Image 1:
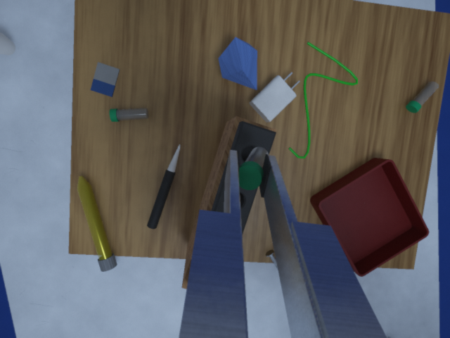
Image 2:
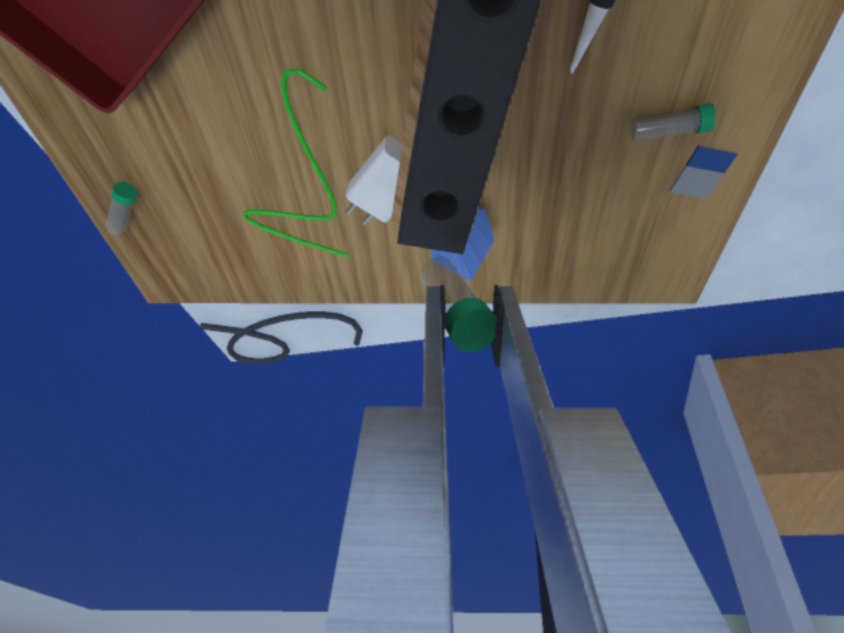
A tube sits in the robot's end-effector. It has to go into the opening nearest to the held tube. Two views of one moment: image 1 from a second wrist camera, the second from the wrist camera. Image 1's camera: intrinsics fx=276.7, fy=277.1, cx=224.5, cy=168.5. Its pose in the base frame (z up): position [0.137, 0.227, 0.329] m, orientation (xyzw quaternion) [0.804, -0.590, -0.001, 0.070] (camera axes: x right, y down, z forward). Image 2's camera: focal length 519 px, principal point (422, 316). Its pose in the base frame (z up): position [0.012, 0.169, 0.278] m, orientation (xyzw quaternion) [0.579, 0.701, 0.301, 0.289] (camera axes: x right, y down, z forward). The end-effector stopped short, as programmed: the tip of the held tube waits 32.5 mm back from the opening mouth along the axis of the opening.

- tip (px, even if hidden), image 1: (259, 155)
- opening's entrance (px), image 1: (250, 155)
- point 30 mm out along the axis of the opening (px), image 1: (258, 157)
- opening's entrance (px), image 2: (440, 207)
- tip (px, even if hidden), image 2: (437, 270)
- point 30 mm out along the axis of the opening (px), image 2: (437, 261)
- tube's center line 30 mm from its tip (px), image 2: (464, 314)
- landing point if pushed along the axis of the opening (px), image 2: (440, 212)
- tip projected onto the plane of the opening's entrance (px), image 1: (251, 152)

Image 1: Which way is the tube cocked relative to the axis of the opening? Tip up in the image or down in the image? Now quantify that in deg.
up, 14.5 deg

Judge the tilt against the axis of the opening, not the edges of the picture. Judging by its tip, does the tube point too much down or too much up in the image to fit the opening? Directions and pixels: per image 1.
up

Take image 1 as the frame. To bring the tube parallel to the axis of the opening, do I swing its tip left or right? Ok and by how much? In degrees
left, 19.9 deg

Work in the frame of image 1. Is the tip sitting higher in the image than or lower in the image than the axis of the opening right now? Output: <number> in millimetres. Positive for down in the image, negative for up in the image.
-2.1

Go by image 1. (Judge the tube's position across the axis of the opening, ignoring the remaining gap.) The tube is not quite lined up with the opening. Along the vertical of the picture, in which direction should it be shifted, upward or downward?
Downward

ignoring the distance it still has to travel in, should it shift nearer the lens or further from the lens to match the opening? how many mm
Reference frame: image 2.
nearer the lens, 2.2 mm

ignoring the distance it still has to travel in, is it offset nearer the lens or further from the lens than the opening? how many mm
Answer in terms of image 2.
further from the lens, 2.2 mm
